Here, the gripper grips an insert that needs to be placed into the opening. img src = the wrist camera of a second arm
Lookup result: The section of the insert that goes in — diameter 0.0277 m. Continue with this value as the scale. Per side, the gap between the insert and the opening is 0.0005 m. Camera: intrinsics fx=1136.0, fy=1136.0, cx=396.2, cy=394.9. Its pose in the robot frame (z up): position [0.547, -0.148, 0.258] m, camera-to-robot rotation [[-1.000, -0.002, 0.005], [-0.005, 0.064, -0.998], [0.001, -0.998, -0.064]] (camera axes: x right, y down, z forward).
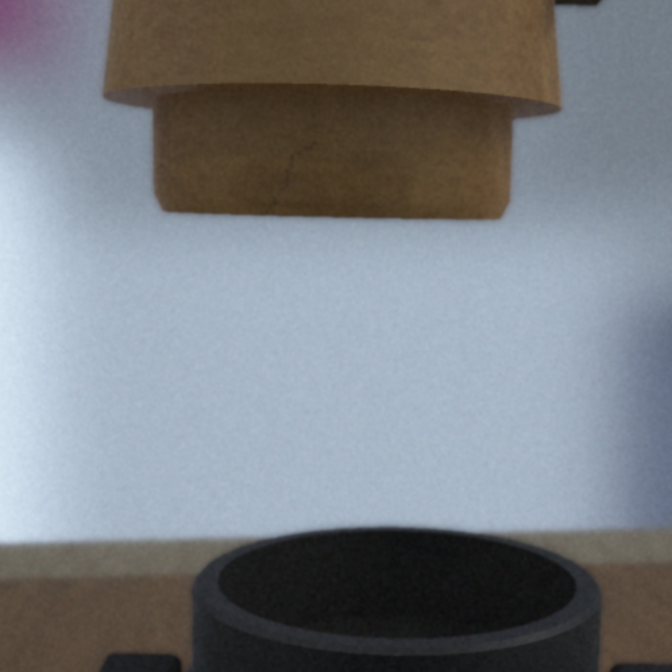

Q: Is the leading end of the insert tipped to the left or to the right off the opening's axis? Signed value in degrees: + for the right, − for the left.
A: 0

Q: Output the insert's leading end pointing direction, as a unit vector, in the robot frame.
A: [0.02, -0.10, -0.99]

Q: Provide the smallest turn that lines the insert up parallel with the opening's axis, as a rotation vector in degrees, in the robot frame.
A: [2, 0, 0]

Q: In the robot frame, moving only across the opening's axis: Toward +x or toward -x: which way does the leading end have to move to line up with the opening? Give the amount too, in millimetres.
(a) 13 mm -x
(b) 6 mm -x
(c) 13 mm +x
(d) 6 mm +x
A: b

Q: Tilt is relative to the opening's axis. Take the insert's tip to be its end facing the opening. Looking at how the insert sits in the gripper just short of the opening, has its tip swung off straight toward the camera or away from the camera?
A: Its tip has swung 2° away from the camera.

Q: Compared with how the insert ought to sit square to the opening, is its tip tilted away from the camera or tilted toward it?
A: Away from the camera

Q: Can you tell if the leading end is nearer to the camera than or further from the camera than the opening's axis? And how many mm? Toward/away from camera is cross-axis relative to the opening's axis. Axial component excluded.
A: 2 mm further

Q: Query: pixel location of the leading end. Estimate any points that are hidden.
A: (333, 215)

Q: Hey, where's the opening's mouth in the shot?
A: (397, 576)

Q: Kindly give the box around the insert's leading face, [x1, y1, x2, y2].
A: [163, 211, 500, 220]

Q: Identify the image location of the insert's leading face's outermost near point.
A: (327, 218)

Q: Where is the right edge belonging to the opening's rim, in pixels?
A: (573, 578)

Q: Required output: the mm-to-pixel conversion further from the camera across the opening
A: 3.7

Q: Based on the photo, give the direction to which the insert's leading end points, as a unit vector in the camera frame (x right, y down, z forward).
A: [-0.02, 0.99, 0.17]

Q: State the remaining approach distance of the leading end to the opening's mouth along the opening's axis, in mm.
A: 29 mm

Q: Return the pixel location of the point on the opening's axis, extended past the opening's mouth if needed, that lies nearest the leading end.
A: (404, 216)

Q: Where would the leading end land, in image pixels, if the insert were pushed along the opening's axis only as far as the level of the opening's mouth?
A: (329, 568)

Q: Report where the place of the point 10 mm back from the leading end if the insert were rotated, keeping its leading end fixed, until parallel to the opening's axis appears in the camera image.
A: (334, 84)

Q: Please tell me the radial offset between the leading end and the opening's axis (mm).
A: 6
